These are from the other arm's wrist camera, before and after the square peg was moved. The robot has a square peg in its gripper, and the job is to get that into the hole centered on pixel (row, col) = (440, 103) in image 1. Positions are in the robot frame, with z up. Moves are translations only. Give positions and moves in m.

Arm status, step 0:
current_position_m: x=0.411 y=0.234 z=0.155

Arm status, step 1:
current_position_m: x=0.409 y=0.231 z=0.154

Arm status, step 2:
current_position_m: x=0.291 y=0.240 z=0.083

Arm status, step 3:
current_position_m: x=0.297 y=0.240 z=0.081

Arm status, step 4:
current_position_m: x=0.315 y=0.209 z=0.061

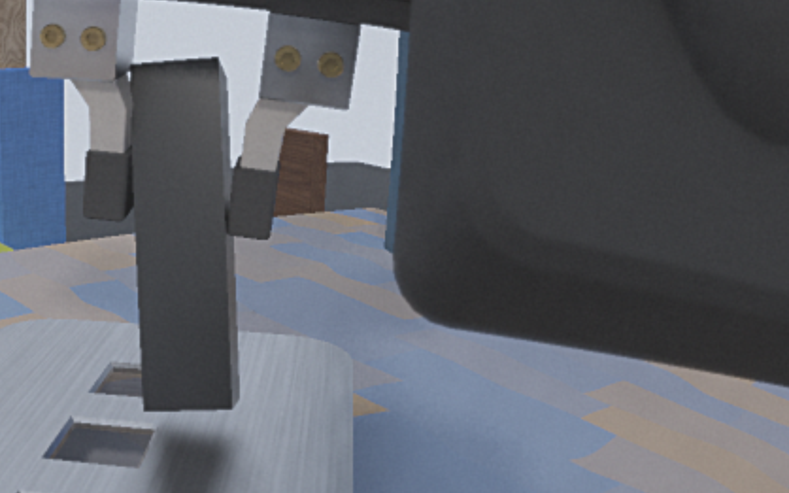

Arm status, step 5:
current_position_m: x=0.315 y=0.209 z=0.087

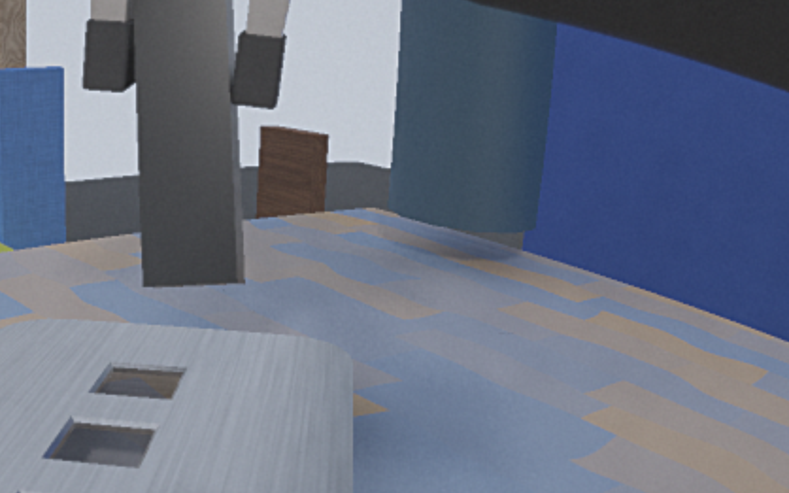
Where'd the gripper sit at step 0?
x=0.411 y=0.234 z=0.155
